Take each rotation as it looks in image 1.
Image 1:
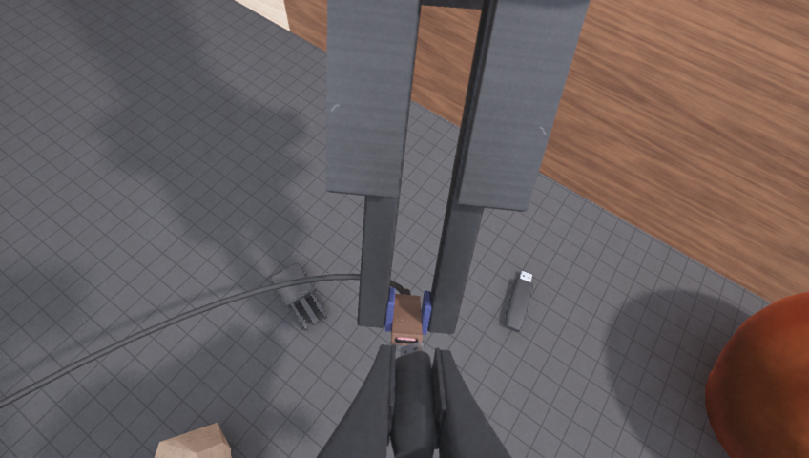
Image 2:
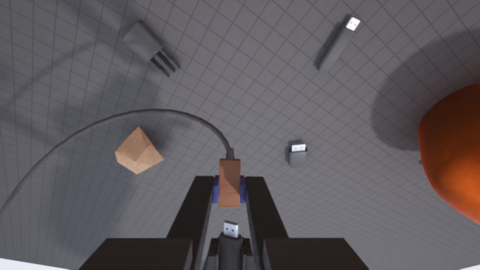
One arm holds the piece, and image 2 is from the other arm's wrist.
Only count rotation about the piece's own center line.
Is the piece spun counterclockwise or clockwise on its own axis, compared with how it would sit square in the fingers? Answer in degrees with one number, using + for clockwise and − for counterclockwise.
-28.1
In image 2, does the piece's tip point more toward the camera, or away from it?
toward
